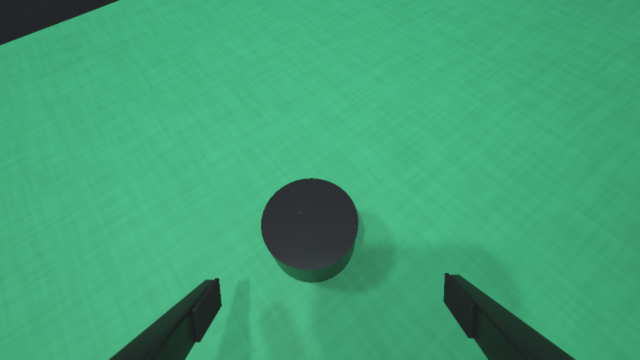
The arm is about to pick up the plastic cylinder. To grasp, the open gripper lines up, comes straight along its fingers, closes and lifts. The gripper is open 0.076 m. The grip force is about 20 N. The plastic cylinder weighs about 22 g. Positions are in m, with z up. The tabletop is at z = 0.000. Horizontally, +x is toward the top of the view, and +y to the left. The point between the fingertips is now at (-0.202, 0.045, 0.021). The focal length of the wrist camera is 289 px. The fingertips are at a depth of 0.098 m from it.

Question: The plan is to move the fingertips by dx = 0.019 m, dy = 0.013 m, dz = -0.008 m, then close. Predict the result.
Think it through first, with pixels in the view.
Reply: Open fingertips: (203, 244) and (393, 239)
Their height above the table: 0.013 m
Way in: clear.
The fingers overlap it by 0.016 m from their tips.
Width at the pads: 0.036 m
Once gripped, the pads press on it about 5° from head-on.
Weight: about 22 g
Center of mass: (311, 230)
The pads can hold that.
Answer: It's held firmly, and lifts cleanly.
